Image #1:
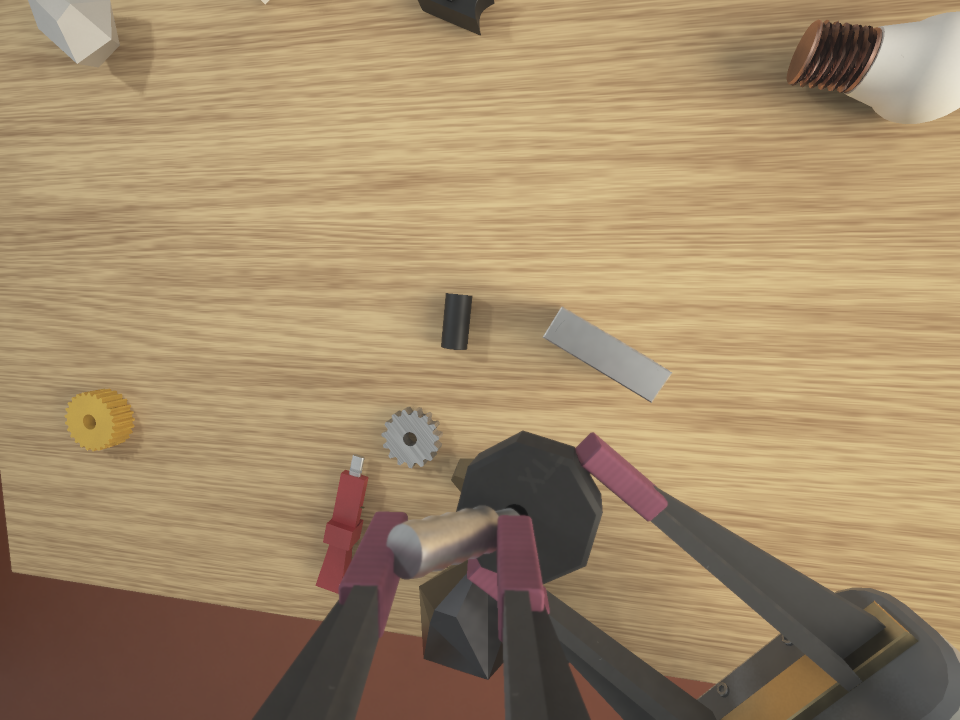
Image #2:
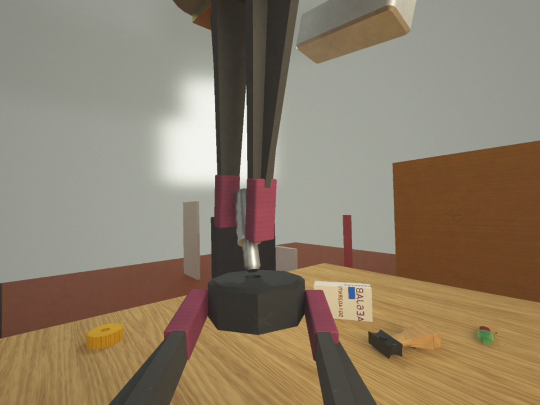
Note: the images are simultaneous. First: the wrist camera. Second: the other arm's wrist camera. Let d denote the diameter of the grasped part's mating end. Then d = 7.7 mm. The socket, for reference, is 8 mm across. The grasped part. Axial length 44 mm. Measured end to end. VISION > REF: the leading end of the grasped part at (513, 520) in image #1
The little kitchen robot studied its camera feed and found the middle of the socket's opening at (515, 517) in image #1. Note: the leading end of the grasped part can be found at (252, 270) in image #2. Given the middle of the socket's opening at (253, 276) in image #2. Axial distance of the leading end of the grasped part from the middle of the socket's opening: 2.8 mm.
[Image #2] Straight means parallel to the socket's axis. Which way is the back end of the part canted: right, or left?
It's canted left.
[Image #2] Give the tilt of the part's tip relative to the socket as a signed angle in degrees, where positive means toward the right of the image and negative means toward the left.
+6°
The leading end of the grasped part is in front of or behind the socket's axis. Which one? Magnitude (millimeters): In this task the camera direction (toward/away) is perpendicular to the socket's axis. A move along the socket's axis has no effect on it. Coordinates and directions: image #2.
0 mm
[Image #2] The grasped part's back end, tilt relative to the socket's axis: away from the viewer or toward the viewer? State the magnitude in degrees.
26 degrees away
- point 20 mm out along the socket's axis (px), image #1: (503, 548)
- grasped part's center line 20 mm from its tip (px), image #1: (472, 532)
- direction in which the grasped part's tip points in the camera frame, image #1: [0.61, 0.13, 0.79]
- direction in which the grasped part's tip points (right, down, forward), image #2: [0.15, 0.85, -0.51]
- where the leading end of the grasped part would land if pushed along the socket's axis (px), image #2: (253, 276)
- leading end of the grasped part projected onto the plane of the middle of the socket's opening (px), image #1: (515, 516)
